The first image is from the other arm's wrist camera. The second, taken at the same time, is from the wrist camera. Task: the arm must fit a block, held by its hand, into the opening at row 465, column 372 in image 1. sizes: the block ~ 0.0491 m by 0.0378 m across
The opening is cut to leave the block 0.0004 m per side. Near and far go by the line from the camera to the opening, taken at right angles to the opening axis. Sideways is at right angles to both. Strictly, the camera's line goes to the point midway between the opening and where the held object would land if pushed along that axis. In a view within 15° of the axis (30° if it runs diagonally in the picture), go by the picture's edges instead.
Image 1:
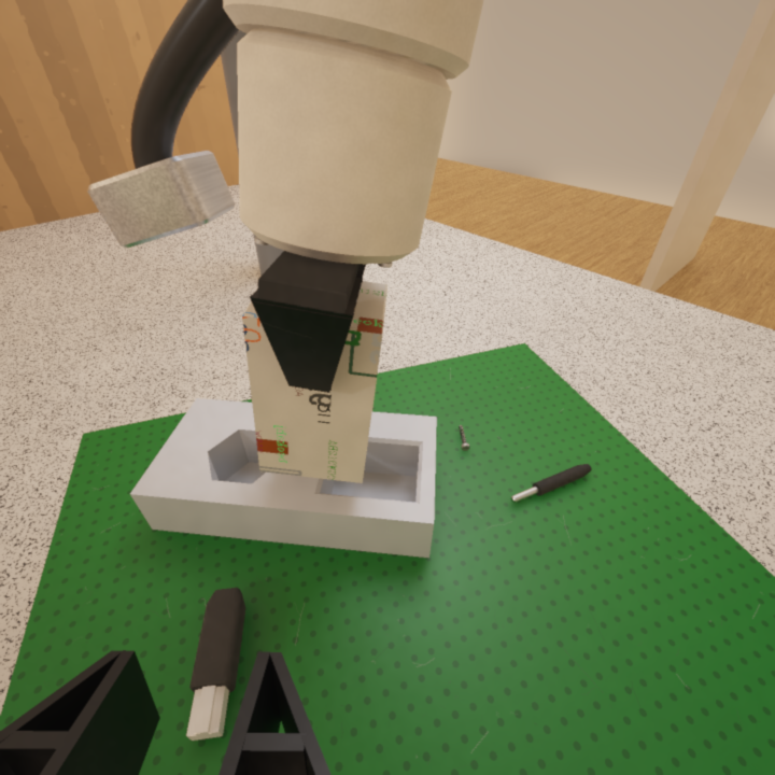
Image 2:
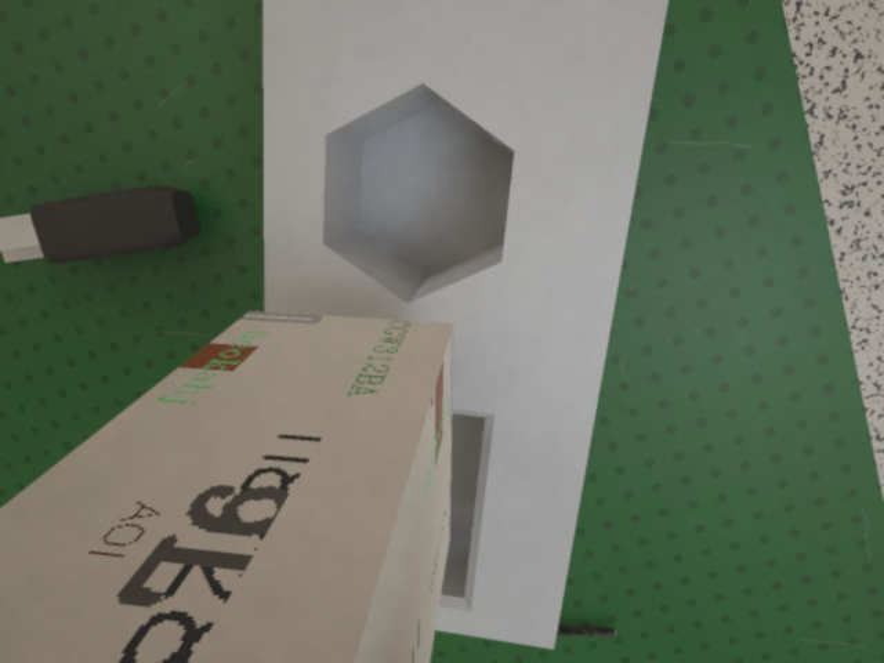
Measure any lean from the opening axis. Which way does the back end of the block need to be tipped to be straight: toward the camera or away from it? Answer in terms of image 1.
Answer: The back end needs to be tipped away from the camera.
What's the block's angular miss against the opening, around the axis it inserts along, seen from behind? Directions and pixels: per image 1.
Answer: 3 degrees counterclockwise
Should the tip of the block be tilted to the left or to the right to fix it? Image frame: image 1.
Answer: The tip should be tilted to the right.
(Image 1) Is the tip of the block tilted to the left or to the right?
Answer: The tip is tilted to the left.
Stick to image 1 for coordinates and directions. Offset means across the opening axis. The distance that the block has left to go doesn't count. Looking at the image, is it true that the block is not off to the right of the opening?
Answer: Yes
